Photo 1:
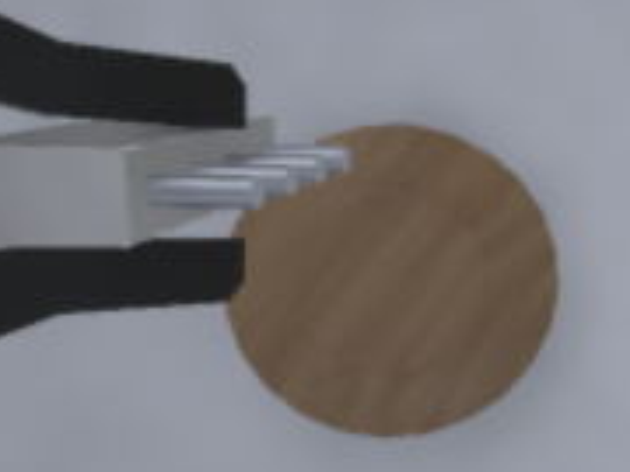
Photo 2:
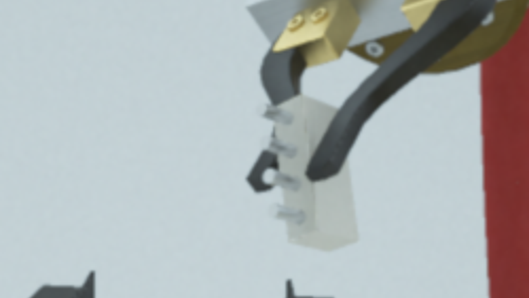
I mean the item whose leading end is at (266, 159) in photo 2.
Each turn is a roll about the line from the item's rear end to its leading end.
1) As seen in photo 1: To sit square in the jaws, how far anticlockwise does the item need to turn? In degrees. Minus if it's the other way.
-10
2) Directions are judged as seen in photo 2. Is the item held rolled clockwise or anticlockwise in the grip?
anticlockwise
